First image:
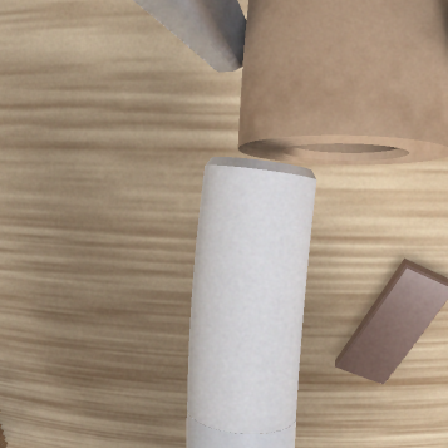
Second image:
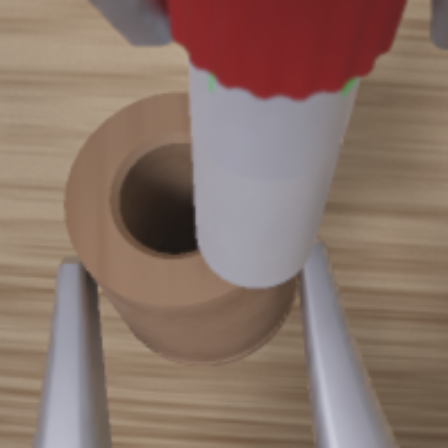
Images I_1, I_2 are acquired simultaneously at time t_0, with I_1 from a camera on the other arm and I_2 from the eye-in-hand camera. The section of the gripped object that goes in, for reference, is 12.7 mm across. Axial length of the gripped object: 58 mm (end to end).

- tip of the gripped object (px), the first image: (261, 164)
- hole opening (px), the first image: (345, 152)
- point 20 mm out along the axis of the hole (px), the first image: (345, 317)
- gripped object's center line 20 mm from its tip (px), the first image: (245, 341)
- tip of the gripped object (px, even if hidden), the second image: (255, 234)
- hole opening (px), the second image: (176, 194)
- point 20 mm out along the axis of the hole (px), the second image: (148, 110)
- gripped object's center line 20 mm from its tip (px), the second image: (264, 154)
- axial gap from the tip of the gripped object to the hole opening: 2 mm
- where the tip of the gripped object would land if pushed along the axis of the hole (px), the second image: (257, 241)
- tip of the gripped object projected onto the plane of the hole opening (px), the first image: (262, 145)
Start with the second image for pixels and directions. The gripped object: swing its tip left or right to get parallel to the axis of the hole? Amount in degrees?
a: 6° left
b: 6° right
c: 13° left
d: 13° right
b
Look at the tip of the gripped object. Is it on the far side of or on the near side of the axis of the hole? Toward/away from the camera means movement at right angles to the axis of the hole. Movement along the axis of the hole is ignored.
near side
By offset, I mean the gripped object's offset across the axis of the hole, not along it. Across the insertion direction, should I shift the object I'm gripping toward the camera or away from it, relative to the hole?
I should shift it away from the camera.
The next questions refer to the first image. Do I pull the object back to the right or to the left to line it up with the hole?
right
